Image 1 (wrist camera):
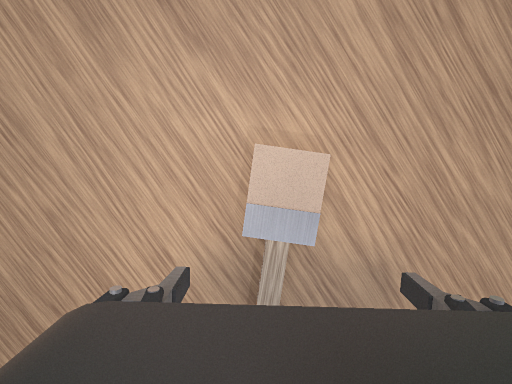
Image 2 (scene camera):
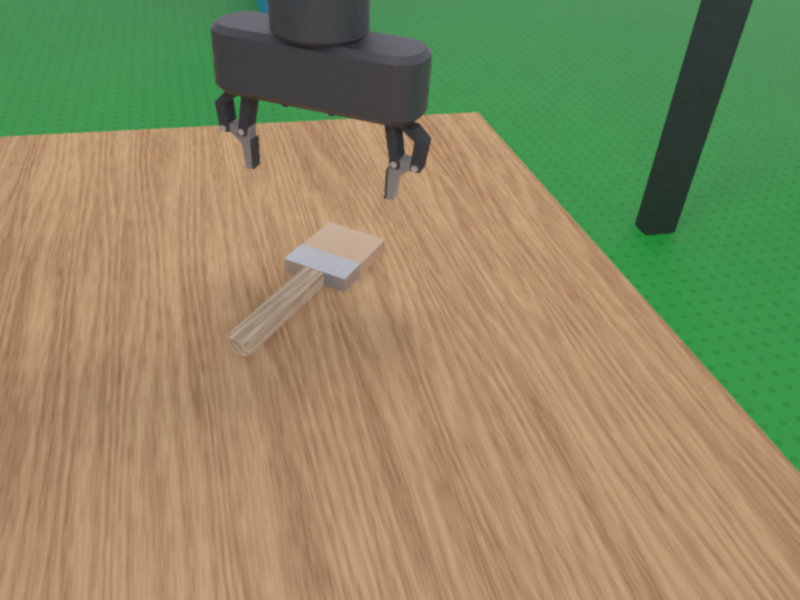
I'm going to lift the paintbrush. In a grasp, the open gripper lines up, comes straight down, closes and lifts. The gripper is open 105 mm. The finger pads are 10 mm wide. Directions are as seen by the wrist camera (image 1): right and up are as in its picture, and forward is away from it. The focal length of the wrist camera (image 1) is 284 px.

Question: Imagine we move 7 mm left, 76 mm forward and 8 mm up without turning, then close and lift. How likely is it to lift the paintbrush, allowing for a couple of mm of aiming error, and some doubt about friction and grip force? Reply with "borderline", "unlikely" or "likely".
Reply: borderline

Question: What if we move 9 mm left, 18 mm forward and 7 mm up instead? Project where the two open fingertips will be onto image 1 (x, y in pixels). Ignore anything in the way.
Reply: [182, 254] and [368, 259]

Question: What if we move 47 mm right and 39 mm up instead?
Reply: [282, 198] and [494, 203]

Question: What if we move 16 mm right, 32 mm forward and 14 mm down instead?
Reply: [228, 282] and [399, 287]

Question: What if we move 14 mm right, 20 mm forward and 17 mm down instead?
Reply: [223, 294] and [408, 299]
